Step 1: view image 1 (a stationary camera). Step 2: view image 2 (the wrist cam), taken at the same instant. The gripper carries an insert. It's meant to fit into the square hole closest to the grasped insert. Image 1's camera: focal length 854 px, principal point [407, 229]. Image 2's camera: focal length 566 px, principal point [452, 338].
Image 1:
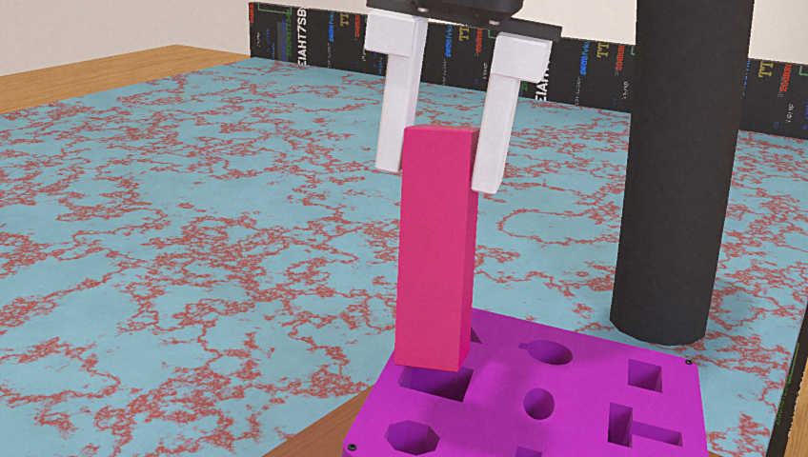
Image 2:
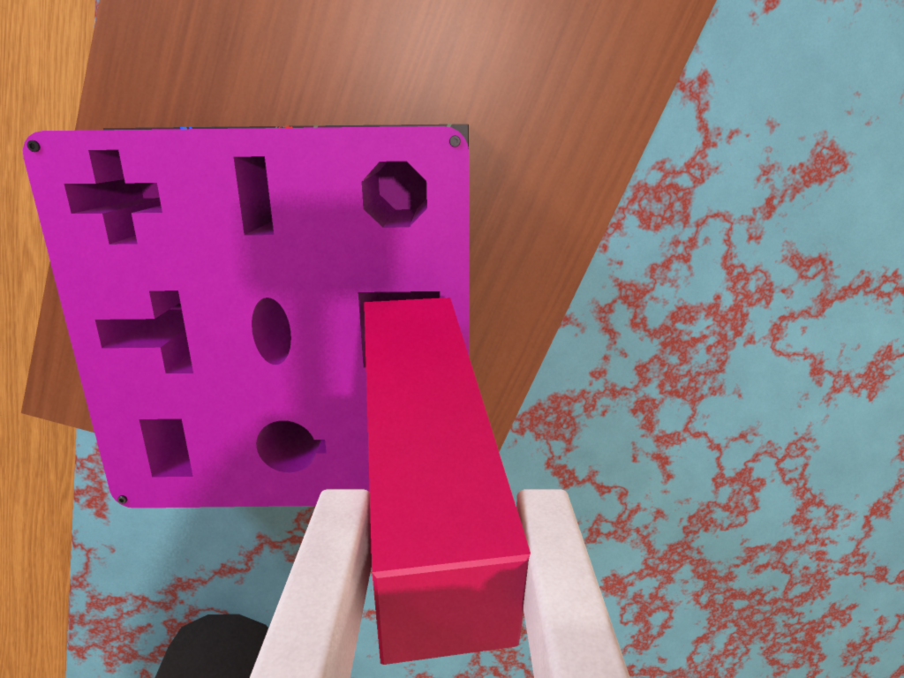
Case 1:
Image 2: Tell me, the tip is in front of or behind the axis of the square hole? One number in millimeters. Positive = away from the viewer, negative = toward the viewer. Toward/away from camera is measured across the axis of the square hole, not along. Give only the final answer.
-2.5
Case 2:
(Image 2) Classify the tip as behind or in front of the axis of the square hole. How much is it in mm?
in front, 2.5 mm
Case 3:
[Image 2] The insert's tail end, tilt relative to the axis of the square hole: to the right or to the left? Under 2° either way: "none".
right
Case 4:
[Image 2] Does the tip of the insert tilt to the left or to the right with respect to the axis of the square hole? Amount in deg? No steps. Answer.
left, 10.3°
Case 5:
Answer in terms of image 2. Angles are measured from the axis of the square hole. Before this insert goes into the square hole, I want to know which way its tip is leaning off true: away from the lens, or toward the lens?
Toward the lens
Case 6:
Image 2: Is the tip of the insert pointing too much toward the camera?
Yes
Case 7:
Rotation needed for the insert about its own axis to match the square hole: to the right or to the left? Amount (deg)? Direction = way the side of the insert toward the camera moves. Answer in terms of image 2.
left, 0.6°
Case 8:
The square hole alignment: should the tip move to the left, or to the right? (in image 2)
left
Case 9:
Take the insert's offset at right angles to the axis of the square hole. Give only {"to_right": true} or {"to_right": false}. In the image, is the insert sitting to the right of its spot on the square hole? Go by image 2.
{"to_right": true}
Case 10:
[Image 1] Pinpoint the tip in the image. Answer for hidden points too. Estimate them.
[432, 359]
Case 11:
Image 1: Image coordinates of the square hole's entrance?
[437, 377]
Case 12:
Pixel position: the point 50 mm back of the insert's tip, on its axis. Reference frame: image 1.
[437, 269]
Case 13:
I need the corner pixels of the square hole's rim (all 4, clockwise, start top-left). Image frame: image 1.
[414, 354], [474, 369], [462, 402], [399, 386]
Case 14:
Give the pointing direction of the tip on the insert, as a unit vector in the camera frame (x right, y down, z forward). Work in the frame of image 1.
[-0.04, 0.98, 0.18]
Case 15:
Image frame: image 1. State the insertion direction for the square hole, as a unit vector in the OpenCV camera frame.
[-0.13, 0.91, 0.39]
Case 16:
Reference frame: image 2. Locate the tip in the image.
[408, 335]
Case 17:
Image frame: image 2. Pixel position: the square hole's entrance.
[400, 330]
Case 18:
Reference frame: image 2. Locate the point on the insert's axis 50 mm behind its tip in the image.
[420, 410]
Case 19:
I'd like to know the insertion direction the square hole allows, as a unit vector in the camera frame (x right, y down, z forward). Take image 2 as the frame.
[-0.01, -0.34, 0.94]
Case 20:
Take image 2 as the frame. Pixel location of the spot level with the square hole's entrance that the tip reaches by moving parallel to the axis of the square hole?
[410, 326]
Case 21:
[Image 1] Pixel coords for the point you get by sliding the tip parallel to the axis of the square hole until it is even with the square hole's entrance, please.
[429, 377]
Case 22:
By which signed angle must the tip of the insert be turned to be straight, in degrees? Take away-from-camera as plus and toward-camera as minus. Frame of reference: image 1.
+12.2°
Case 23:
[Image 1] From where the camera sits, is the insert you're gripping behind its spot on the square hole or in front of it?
In front
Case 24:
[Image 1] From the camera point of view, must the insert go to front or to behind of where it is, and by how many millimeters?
To behind, 1.0 mm
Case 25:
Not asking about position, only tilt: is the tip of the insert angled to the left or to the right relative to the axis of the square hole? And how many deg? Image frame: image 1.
right, 6.3°
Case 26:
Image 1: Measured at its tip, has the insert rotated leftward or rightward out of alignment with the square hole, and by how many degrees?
Rightward, 6.3°
